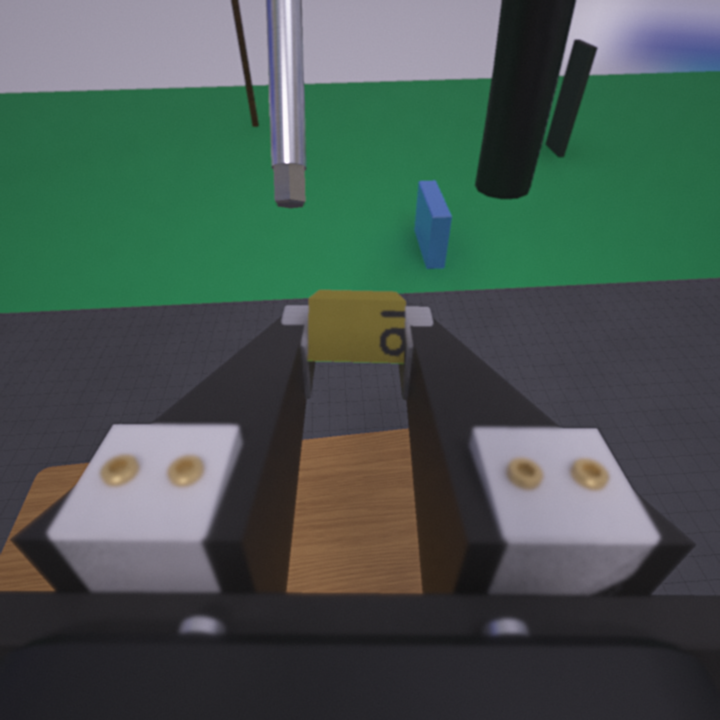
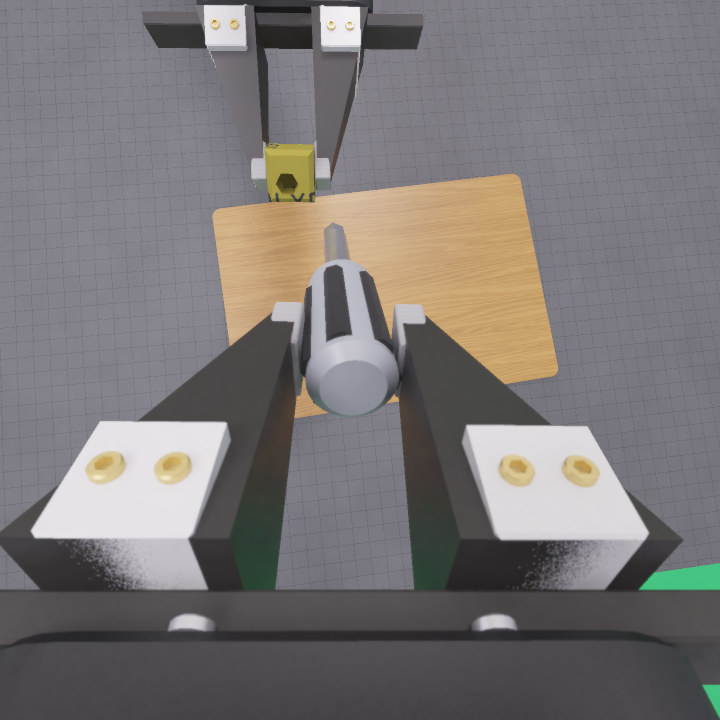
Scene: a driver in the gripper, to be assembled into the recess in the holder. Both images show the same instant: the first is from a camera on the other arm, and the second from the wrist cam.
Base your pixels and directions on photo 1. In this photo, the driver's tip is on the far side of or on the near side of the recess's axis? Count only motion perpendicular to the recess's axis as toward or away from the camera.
Far side

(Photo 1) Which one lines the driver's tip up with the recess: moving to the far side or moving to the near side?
Near side

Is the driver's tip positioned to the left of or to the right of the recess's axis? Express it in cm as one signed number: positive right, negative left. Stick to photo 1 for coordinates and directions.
-2.0

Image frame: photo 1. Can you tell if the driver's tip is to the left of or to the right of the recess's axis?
Left

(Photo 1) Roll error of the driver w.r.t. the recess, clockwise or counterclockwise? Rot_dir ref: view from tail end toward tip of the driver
Clockwise

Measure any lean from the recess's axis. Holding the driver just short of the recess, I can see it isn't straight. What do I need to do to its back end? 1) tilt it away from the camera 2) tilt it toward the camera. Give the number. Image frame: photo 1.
1

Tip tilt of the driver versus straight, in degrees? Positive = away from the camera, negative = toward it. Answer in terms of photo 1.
+3°

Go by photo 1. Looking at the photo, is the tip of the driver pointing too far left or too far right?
It's pointing too far right.

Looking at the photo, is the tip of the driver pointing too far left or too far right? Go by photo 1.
It's pointing too far right.
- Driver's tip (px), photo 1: x=290, y=205
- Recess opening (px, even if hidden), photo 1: x=364, y=295
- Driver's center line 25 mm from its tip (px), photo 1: x=287, y=110
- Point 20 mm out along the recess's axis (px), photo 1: x=366, y=214
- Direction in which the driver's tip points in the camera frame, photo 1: [0.01, 0.99, 0.12]
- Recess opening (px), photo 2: x=287, y=184
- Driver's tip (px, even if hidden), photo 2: x=334, y=233
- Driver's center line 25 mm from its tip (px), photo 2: x=336, y=251
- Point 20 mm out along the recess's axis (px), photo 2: x=282, y=196
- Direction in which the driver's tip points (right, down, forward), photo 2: [-0.09, -0.54, 0.84]
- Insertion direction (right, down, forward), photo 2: [-0.05, -0.58, 0.81]
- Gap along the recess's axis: 2.6 cm
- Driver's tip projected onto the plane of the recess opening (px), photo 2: x=334, y=214
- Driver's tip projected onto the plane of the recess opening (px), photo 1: x=289, y=296

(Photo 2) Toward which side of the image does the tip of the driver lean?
Left

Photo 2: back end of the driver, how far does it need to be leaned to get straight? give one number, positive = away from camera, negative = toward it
+3°

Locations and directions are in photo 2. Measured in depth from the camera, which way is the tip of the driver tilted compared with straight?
Away from the camera
